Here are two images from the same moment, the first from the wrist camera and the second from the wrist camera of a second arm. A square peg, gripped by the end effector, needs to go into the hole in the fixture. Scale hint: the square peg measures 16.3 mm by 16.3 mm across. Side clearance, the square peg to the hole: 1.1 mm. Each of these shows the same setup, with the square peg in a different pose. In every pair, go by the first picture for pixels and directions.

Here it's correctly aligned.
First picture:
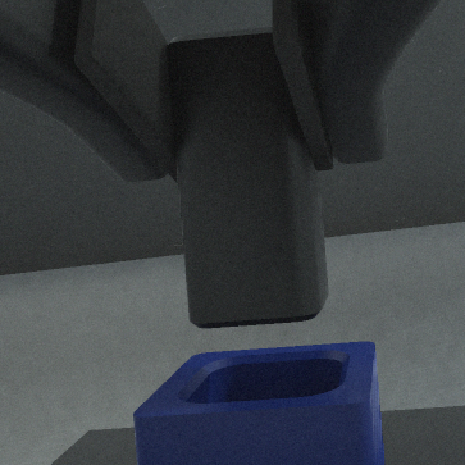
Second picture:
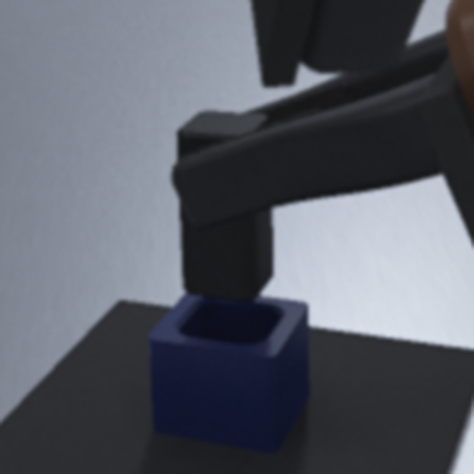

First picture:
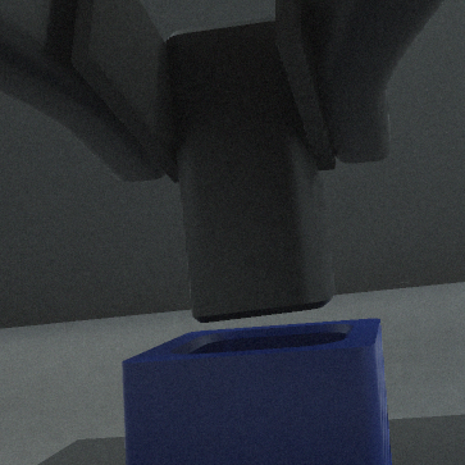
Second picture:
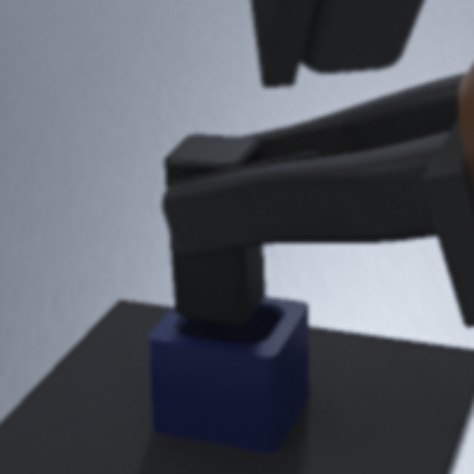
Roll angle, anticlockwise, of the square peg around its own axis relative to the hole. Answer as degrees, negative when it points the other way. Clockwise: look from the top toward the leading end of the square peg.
0

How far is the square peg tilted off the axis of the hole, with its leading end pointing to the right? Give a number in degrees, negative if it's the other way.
+3

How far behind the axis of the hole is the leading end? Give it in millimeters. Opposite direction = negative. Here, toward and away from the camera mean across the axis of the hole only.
+1.8

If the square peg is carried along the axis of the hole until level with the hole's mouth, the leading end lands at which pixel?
(270, 335)

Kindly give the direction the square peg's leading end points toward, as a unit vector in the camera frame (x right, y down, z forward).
[0.13, 0.98, -0.12]

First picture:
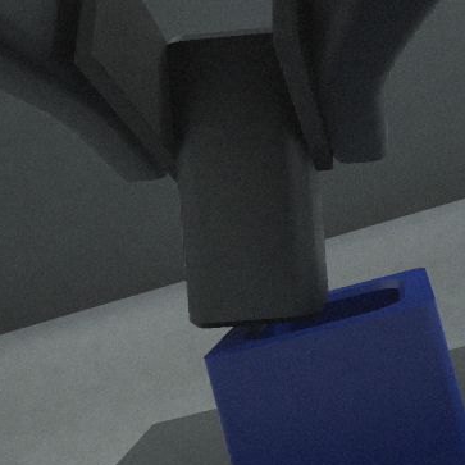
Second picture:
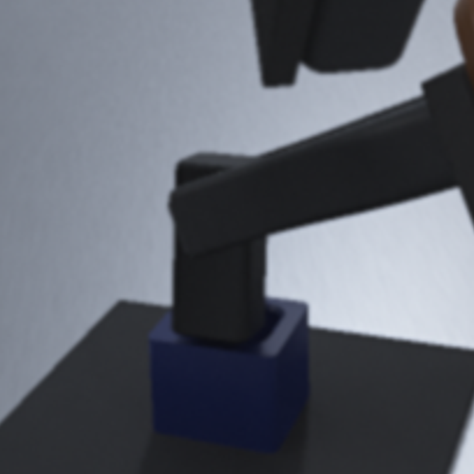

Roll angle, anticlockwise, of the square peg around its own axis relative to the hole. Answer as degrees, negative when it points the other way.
0

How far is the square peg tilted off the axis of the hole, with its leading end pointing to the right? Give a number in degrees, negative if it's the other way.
-10

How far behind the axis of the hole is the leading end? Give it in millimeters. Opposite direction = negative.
+1.2

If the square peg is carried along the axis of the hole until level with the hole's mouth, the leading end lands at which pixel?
(266, 323)

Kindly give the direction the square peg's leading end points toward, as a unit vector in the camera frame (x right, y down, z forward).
[0.08, 1.00, 0.00]

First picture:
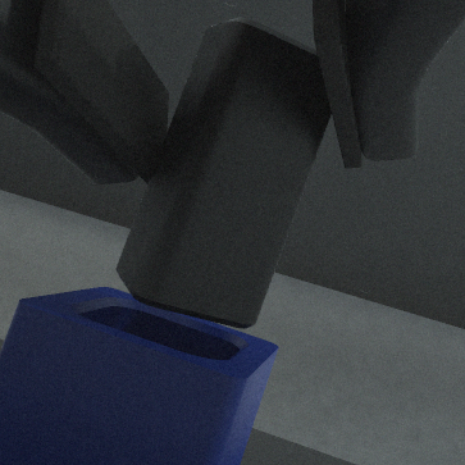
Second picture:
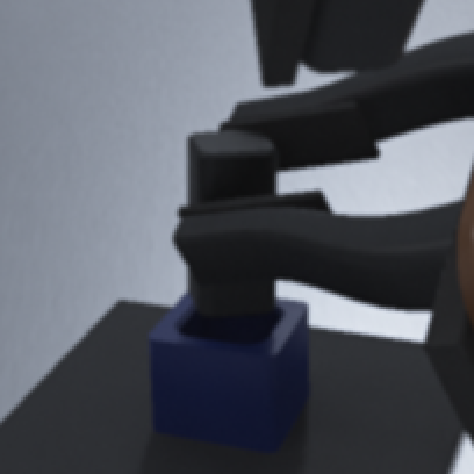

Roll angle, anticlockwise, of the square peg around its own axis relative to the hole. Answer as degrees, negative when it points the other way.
+31

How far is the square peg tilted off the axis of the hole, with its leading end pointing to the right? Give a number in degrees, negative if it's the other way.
-1

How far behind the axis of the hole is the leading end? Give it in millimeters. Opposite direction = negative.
-0.2

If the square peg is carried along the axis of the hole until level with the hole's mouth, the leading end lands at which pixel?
(172, 328)

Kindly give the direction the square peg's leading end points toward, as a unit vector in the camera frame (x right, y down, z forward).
[-0.34, 0.94, -0.07]

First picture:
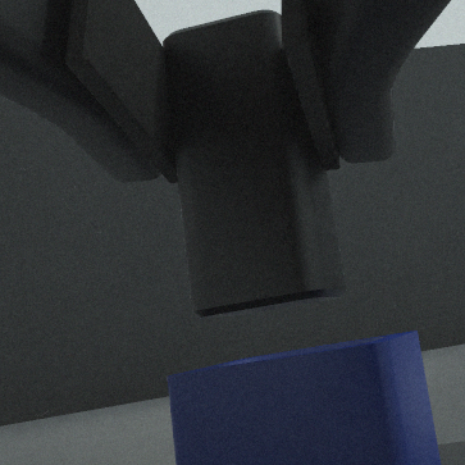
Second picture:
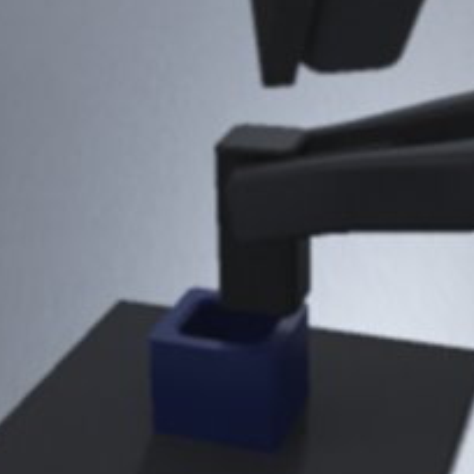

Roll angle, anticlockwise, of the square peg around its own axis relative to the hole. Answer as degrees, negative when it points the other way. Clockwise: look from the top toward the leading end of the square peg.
+1

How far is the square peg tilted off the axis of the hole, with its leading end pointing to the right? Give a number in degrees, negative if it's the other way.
0

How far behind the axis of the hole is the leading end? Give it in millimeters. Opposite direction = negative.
-7.5

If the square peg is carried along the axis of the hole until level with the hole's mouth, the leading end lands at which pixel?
(280, 356)

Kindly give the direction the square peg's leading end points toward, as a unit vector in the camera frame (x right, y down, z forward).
[0.16, 0.96, -0.22]
